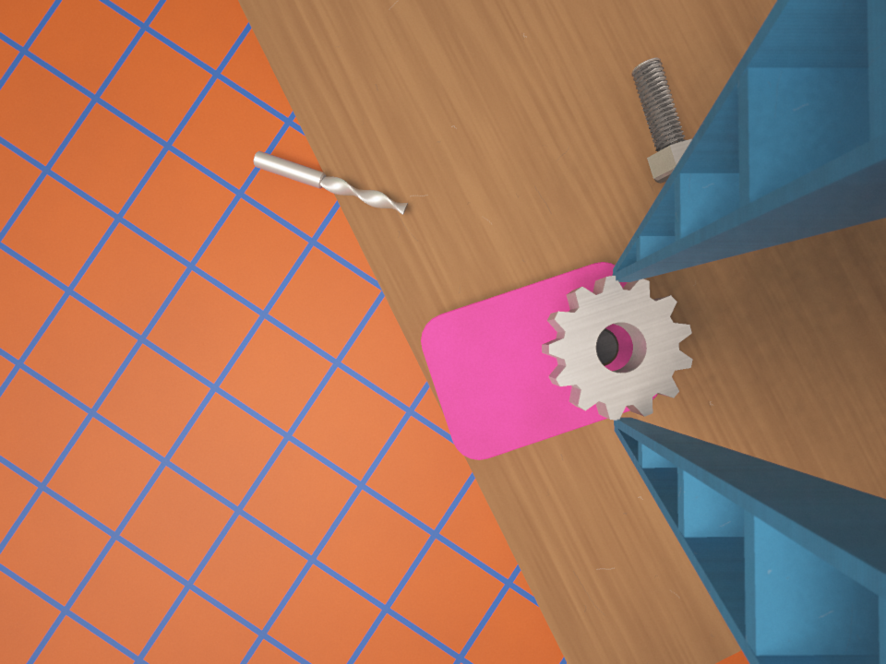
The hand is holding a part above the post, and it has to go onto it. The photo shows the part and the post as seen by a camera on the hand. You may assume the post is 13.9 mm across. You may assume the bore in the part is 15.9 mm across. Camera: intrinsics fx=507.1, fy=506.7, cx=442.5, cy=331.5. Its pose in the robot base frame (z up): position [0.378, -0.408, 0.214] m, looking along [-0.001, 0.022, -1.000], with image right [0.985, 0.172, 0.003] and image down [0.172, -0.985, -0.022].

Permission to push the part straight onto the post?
Yes. It's lined up and straight, so push it straight on.
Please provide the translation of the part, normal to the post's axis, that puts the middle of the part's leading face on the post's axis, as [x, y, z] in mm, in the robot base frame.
[-0.5, -0.1, 0.0]
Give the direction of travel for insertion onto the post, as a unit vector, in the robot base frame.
[0.00, 0.00, -1.00]
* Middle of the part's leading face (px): [609, 347]
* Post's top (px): [600, 347]
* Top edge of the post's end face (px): [600, 330]
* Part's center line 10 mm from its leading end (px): [620, 347]
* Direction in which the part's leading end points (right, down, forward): [-0.01, 0.02, 1.00]
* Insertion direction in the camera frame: [0.00, 0.02, 1.00]
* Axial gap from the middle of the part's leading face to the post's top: 8.3 mm
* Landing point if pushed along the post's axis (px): [601, 347]
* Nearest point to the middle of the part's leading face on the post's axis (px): [607, 347]
